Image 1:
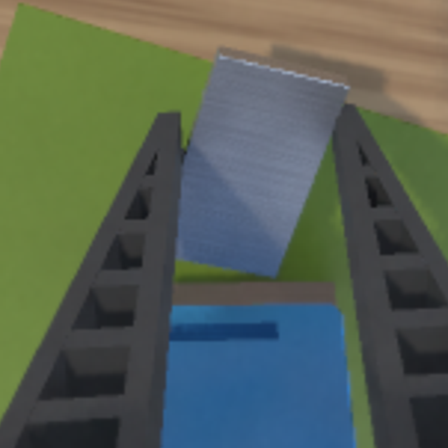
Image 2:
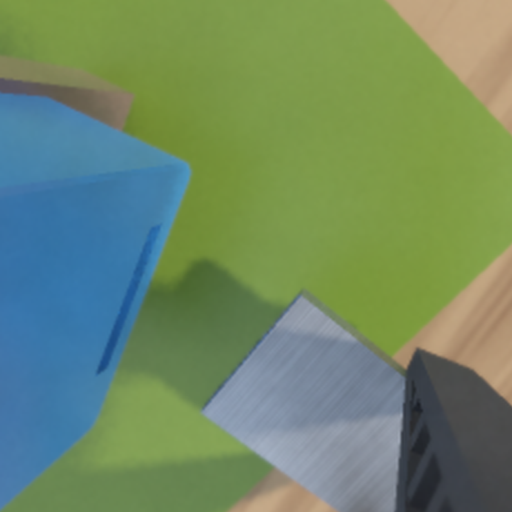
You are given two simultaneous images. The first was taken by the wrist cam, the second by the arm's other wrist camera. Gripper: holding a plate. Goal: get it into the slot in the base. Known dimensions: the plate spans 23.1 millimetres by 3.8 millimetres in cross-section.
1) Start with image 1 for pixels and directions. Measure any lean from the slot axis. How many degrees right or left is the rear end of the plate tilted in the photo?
16° right.
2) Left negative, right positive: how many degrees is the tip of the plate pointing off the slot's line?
-16°
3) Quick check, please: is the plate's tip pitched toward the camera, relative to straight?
Yes
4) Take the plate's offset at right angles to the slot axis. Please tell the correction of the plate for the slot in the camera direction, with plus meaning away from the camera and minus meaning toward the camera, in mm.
-1.0 mm
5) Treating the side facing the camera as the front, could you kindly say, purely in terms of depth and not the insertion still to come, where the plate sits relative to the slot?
Behind it
